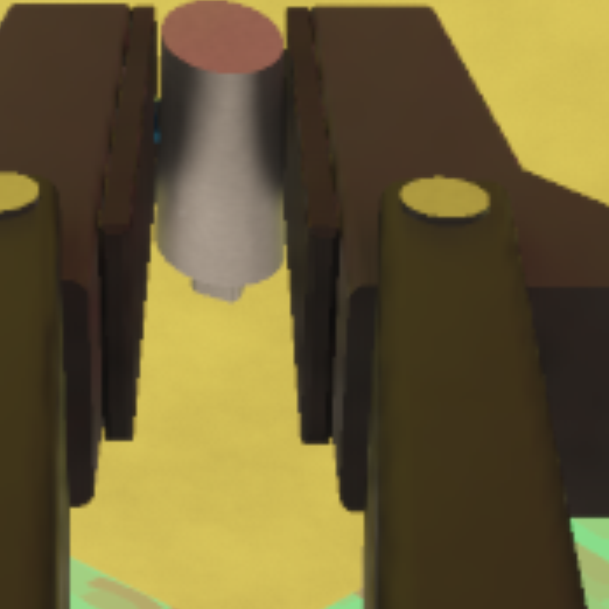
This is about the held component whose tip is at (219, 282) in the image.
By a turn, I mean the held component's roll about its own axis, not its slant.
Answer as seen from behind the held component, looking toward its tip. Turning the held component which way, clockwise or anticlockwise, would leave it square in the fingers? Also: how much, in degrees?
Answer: Anticlockwise, 17.4°
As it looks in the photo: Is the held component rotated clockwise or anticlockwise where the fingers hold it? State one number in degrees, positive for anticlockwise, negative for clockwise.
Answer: -17.4
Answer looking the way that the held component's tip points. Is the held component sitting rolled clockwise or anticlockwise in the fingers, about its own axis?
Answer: Clockwise
